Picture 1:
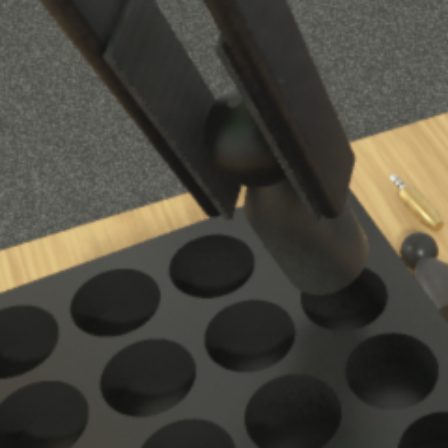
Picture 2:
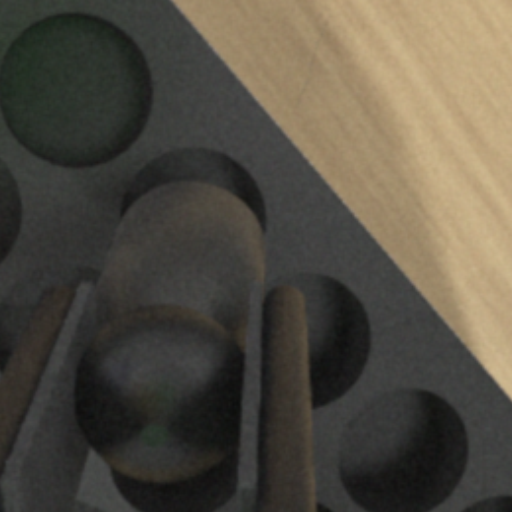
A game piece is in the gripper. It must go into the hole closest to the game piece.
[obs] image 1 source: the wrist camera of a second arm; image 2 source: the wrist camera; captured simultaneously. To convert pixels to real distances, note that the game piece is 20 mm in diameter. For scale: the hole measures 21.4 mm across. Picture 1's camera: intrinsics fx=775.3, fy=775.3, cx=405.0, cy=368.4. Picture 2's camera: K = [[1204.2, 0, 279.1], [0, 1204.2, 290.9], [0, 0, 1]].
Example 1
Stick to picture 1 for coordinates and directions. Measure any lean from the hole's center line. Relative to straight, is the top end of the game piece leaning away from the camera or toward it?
It leans 8 degrees toward the camera.

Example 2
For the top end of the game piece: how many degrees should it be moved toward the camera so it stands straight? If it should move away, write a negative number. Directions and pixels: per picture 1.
-8°

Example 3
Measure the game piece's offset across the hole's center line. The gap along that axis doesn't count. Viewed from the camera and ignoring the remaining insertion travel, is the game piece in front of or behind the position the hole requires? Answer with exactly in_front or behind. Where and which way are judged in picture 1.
in_front

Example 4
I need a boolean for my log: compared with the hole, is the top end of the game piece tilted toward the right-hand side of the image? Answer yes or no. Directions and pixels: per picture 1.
no

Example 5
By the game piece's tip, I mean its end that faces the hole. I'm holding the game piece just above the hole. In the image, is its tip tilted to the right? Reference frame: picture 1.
Yes

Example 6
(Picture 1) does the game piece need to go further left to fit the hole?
no

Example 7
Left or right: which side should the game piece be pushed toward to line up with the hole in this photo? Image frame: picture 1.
right

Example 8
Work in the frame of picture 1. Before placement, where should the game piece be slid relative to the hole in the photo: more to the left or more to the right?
It should be slid more to the right.
